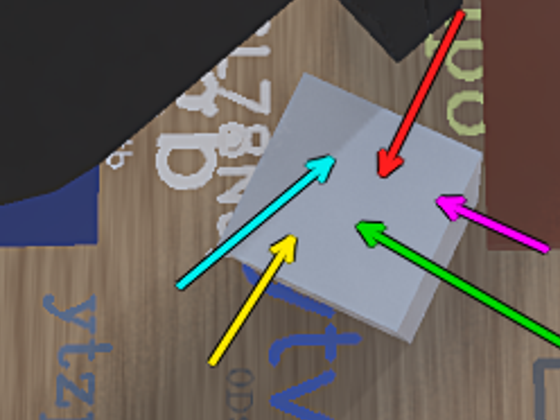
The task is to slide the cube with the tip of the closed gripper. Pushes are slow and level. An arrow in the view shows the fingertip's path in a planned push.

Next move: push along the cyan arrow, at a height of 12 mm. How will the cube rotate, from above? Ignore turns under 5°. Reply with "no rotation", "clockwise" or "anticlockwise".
clockwise
